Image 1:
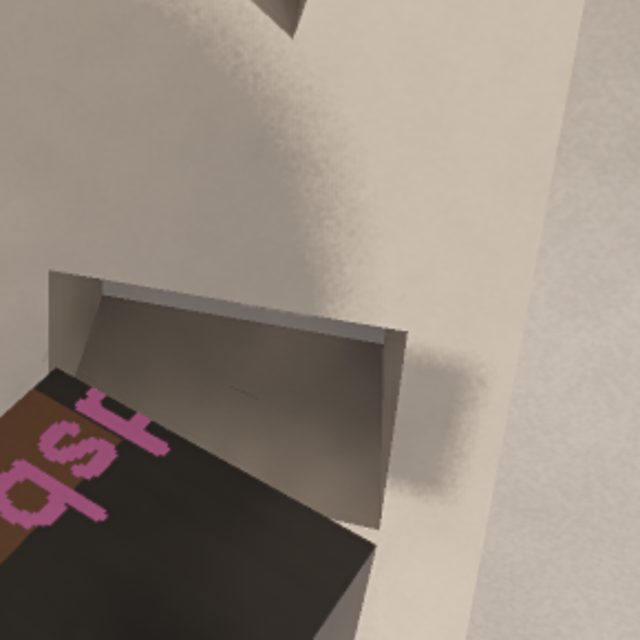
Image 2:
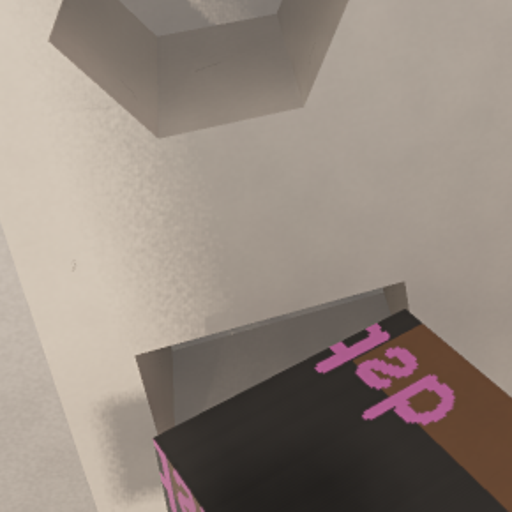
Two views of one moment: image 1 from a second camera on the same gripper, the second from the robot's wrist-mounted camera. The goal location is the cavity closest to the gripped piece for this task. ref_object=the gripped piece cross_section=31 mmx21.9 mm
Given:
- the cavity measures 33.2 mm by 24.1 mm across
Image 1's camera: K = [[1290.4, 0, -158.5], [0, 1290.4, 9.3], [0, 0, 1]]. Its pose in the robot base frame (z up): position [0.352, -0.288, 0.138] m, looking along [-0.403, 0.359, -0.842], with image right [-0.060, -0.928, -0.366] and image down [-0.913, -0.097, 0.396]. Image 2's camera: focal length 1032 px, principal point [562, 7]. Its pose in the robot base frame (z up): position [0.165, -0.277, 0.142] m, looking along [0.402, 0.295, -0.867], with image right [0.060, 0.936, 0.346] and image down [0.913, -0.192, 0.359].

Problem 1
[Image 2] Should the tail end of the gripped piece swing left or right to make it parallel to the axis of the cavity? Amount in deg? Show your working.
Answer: Tip at [298, 441]
10 mm back along its center line: [342, 492]
If it were straight, that would be at [309, 508]
The difference has a component of 35.4 px right
At about 9.68 px/mm, that's 35.4 / 9.68 = 3.7 mm
Its tail end leans asin(3.7 / 10) = 22° that way, so its tip points left
So: Left, 22°
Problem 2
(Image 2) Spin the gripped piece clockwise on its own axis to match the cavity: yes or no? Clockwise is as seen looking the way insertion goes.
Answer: No
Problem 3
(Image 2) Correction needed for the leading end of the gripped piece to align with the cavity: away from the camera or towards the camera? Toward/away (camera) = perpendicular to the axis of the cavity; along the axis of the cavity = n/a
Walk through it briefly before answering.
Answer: Image 2: tip at [298, 441], cavity at [290, 390]
Image 1: tip at [191, 535], cavity at [212, 399]
Let g be the gap along the axis, d the offset away from image 2's camera, and s the offset to the right in image 2
s ≈ -0.2 mm
In image 2 it looks 5.8 mm out along the axis: 0.66 g + 0.75 d = 5.8
In image 1 it looks 12.3 mm out along the axis: 0.64 g - 0.76 d + 0.04 s = 12.3
Solving: g = 13.9 mm, d = -4.5 mm
So: Away
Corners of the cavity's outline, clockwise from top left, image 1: [48, 270], [407, 331], [379, 530], [47, 456]
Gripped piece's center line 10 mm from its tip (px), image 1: [133, 604]
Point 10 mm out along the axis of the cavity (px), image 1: [199, 469]
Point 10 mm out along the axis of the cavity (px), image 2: [300, 446]
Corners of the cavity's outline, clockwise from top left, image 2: [134, 355], [404, 281], [425, 420], [176, 500]
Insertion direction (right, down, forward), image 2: [-0.35, -0.36, 0.87]
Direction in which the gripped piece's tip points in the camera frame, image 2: [-0.66, -0.26, 0.70]
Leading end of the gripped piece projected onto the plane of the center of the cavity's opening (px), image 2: [284, 363]
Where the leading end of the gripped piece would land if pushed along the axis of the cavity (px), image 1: [210, 434]
